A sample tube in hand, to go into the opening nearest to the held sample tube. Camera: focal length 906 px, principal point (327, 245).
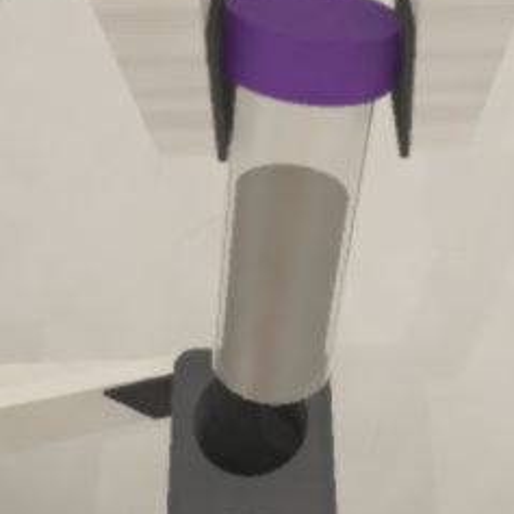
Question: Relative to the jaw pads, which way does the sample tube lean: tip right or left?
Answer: left
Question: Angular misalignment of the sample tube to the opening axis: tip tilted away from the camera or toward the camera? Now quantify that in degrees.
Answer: 28° toward
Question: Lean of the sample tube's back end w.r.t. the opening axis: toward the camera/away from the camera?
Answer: away
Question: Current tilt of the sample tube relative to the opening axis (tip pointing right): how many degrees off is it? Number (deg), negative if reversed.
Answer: -8
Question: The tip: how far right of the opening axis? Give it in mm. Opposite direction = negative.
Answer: 3.4
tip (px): (270, 367)
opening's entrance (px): (250, 419)
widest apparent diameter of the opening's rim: 116 px
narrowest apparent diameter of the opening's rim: 110 px
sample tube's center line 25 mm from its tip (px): (290, 210)
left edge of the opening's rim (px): (192, 424)
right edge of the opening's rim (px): (308, 414)
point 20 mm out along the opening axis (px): (245, 371)
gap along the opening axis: 20.7 mm
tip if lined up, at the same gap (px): (245, 369)
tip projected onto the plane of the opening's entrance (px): (272, 417)
